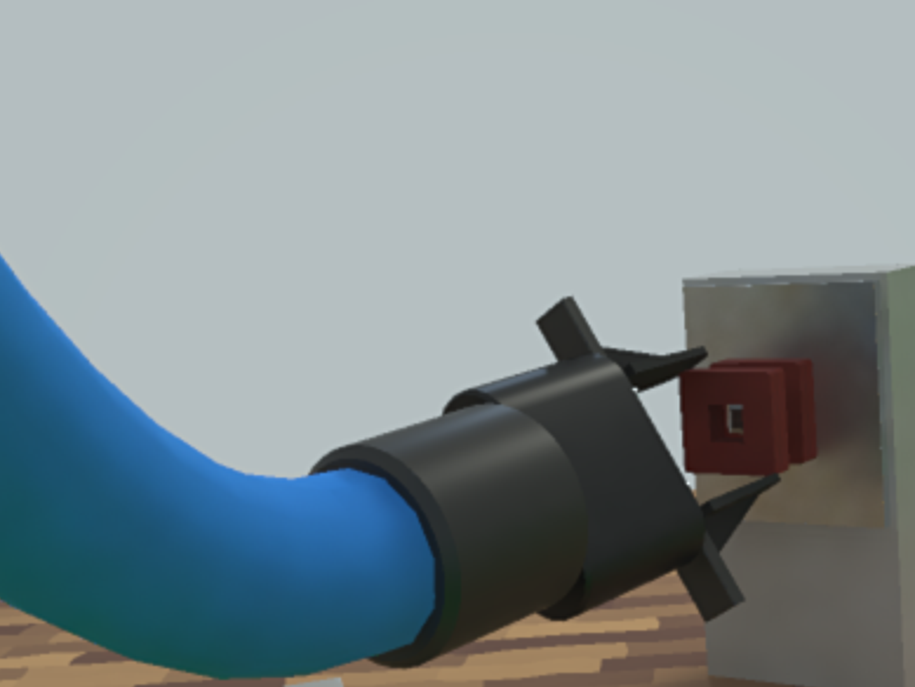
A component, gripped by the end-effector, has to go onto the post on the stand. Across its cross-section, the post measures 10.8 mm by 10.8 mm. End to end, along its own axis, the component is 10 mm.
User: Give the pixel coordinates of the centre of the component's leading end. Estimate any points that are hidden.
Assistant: (740, 418)
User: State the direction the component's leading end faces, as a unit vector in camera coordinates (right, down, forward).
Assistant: [0.59, -0.20, 0.78]
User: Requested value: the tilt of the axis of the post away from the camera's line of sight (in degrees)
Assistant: 31
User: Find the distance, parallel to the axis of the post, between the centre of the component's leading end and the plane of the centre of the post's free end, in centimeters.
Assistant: 0.0 cm
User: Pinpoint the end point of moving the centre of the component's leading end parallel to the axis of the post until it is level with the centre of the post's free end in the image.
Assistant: (741, 418)
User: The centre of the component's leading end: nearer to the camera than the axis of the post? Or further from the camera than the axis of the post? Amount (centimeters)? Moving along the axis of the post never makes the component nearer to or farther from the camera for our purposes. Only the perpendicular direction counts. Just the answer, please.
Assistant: 0.1 cm nearer
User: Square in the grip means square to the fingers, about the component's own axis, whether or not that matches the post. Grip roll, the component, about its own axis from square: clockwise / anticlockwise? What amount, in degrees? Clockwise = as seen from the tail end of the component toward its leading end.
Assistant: 31° clockwise
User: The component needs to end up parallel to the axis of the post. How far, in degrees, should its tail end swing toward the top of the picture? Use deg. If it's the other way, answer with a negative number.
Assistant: 0
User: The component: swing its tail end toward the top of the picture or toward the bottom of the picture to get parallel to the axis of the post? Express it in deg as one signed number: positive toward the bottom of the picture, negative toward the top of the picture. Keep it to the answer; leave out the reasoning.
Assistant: 0
